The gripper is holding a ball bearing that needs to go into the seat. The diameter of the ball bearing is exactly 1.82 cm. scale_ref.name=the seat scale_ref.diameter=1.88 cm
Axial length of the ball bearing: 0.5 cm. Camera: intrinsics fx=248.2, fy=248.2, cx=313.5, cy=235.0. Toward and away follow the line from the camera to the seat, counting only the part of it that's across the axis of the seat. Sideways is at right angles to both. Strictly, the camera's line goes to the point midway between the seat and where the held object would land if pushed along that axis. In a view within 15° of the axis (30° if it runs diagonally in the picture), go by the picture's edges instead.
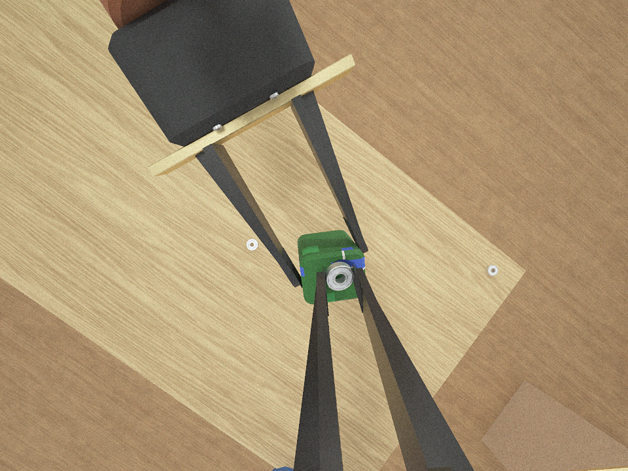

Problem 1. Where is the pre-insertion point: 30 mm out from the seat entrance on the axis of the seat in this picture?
(354, 297)

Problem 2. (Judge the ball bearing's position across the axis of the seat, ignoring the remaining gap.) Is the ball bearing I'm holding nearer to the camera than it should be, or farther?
It's nearer than it should be.

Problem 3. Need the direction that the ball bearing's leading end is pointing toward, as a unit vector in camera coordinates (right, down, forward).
[-0.18, -0.38, 0.91]

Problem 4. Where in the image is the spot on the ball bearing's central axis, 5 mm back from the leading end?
(340, 278)

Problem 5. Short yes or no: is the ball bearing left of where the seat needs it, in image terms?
Yes

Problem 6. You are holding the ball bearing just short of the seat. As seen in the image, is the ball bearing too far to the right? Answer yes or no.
No

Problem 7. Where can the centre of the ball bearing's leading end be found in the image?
(338, 274)

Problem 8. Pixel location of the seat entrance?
(342, 273)

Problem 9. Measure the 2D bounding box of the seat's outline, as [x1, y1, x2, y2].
[328, 260, 356, 286]

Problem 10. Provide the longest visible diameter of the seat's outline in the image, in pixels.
29

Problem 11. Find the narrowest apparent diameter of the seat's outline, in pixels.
26

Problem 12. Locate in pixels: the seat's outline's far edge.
(347, 285)

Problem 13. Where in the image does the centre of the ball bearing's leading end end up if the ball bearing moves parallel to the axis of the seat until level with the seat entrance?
(337, 272)

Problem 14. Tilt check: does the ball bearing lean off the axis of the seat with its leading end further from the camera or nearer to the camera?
nearer
